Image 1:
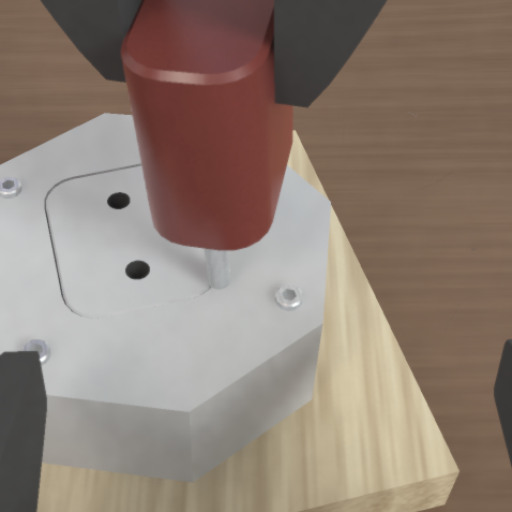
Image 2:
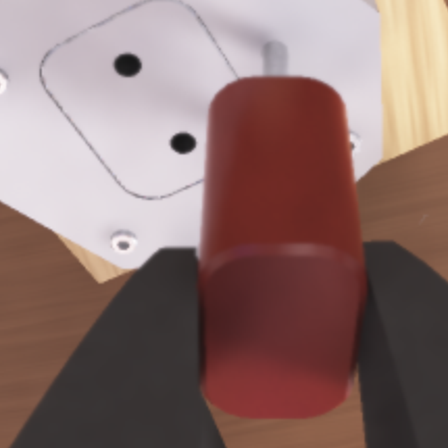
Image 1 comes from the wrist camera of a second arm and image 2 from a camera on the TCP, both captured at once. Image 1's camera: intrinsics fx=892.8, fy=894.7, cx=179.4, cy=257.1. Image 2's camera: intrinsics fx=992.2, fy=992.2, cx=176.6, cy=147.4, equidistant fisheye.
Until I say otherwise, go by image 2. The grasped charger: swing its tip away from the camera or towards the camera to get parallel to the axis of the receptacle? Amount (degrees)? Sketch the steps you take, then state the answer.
Tip at (273, 96)
50 mm back along its center line: (279, 310)
If it were straight, that would be at (300, 302)
The difference has a component of 6.8 px away from the camera
At about 5.16 px/mm, that's 6.8 / 5.16 = 1.3 mm
Its back end leans asin(1.3 / 50) = 1° that way, so its tip points towards the camera
=> away, 1°
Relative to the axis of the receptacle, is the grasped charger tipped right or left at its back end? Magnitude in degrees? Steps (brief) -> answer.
Tip at (273, 96)
50 mm back along its center line: (279, 310)
If it were straight, that would be at (300, 302)
The difference has a component of 20.9 px left
At about 7.4 px/mm, that's 20.9 / 7.4 = 2.8 mm
Its back end leans asin(2.8 / 50) = 3° that way, so its tip points right
=> left, 3°
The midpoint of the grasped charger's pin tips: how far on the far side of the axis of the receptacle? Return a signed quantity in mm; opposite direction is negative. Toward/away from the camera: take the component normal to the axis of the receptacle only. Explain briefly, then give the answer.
Image 2: tip at (273, 96), receptacle at (156, 105)
Image 1: tip at (230, 243), receptacle at (127, 234)
Let g be the gap along the axis, d the offset away from image 2's camera, and s the offset to the right in image 2
s ≈ 20.6 mm
In image 2 it looks -2.4 mm out along the axis: 0.56 g + 0.82 d - 0.09 s = -2.4
In image 1 it looks -4.3 mm out along the axis: 0.66 g - 0.7 d - 0.26 s = -4.3
Solving: g = 0.5 mm, d = -1.0 mm
=> -1.0
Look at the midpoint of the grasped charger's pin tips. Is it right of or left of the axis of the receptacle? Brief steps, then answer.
Tip at (273, 96), receptacle at (156, 105)
Gap along the axis ≈ 0.5 mm
Pushed straight in, it lands at (273, 94)
Its miss has a component of 118.1 px right
Scale that way ≈ 5.74 px/mm
Offset = 118.1 / 5.74 = 20.6 mm
=> right
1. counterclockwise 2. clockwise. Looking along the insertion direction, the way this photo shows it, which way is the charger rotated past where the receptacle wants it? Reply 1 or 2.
2
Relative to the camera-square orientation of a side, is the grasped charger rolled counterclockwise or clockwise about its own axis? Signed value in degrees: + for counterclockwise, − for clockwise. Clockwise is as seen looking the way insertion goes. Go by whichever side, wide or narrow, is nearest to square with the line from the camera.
-3
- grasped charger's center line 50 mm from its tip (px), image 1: (212, 34)
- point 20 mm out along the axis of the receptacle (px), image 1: (118, 161)
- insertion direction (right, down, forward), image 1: [0.04, 0.64, 0.77]
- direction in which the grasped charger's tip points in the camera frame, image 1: [0.10, 0.63, 0.77]
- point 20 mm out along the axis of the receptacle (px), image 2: (153, 175)
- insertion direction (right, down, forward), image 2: [0.01, -0.60, 0.80]
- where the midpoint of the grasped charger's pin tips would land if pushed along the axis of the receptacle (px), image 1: (230, 245)
